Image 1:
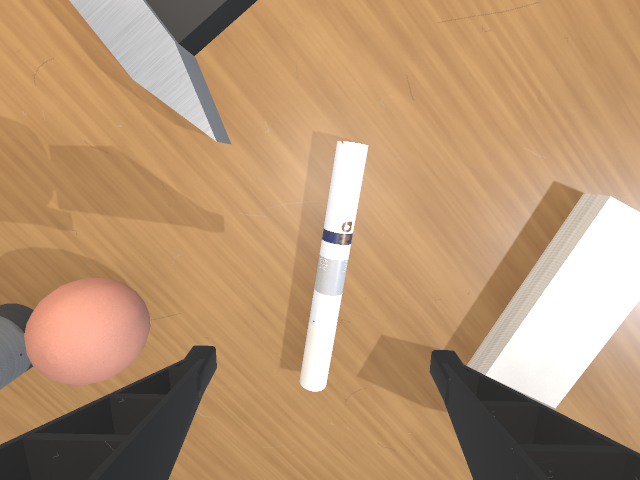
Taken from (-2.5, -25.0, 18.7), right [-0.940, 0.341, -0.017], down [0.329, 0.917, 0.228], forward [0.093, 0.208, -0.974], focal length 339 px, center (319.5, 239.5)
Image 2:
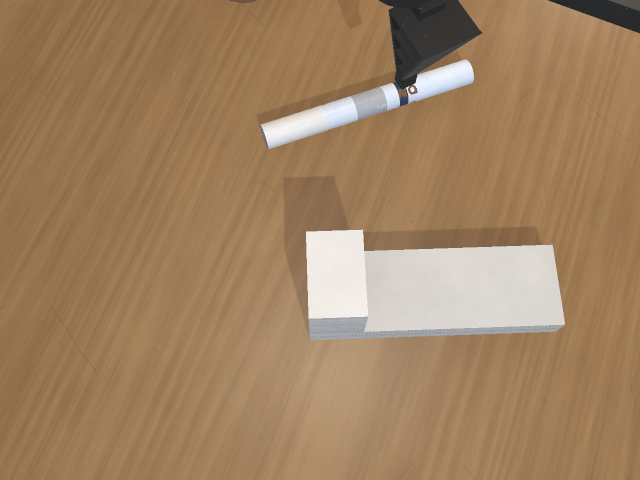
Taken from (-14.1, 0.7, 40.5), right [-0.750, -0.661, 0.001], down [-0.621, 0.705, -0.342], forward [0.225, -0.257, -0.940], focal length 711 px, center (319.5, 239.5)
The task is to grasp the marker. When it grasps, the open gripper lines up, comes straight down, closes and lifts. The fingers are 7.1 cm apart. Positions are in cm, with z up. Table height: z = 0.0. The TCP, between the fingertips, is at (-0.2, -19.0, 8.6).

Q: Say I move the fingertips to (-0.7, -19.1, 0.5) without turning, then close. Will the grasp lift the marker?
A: Yes.

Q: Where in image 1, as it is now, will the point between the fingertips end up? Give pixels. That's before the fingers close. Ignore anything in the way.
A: (331, 273)

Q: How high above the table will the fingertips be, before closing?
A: 0.5 cm

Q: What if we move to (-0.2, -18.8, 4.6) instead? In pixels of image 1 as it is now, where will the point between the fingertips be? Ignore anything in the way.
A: (324, 311)

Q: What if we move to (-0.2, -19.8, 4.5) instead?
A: (317, 290)

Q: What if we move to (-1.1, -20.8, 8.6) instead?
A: (329, 304)

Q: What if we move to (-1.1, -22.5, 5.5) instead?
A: (314, 233)

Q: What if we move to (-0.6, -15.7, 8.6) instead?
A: (365, 434)

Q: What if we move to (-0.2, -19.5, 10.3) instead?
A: (316, 377)

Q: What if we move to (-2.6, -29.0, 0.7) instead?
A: (300, 81)

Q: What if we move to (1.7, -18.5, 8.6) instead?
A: (276, 388)
